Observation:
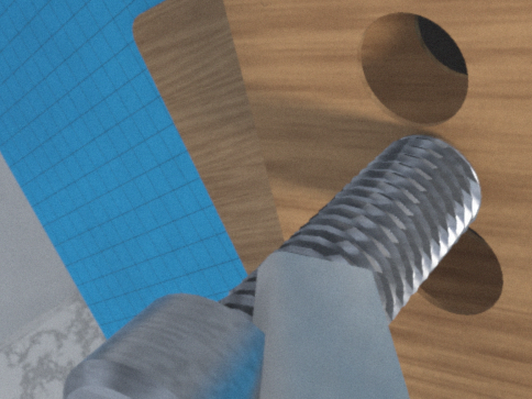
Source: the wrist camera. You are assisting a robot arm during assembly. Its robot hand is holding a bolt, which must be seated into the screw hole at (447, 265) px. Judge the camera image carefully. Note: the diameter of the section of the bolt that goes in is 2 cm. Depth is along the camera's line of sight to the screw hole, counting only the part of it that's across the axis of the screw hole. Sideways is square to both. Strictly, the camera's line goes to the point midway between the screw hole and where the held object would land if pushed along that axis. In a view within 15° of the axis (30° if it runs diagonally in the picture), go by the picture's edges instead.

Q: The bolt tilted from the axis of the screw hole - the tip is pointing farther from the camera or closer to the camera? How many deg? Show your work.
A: Tip at (432, 181)
50 mm back along its center line: (272, 351)
If it were straight, that would be at (272, 351)
The difference has a component of 0.0 px farther from the camera
At about 4.44 px/mm, that's 0.0 / 4.44 = 0.0 mm
Its rear end leans asin(0.0 / 50) = 0° that way
=> 0°
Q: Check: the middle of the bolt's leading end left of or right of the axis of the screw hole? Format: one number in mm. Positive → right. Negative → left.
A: -11.8
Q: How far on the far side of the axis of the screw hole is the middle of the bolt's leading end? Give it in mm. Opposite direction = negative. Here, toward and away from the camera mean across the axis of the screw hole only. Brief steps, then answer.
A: Tip at (432, 181), screw hole at (447, 265)
Gap along the axis ≈ 1.0 mm
Pushed straight in, it lands at (434, 178)
Its miss has a component of 57.3 px closer to the camera
Scale that way ≈ 4.11 px/mm
Offset = 57.3 / 4.11 = 13.9 mm
=> -13.9
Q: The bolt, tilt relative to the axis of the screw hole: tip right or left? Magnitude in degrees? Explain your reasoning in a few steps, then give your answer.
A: Tip at (432, 181)
50 mm back along its center line: (272, 351)
If it were straight, that would be at (272, 351)
The difference has a component of 0.0 px left
At about 7.53 px/mm, that's 0.0 / 7.53 = 0.0 mm
Its rear end leans asin(0.0 / 50) = 0° that way
=> 0°
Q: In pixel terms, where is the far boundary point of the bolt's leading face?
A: (408, 210)
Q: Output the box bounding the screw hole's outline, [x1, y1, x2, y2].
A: [396, 214, 503, 315]
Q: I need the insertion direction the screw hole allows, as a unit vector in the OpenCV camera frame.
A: [0.57, -0.36, 0.74]
